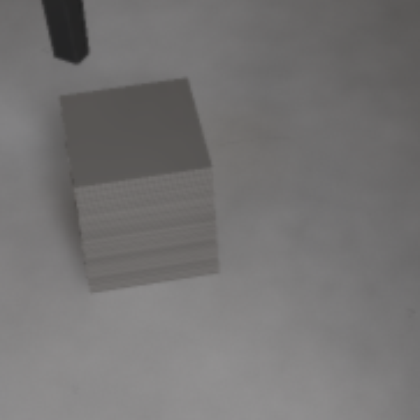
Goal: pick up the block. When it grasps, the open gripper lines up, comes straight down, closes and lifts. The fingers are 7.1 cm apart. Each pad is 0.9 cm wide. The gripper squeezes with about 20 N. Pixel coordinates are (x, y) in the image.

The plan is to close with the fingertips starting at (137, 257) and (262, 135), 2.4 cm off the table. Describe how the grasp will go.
It slips out as the fingers close.
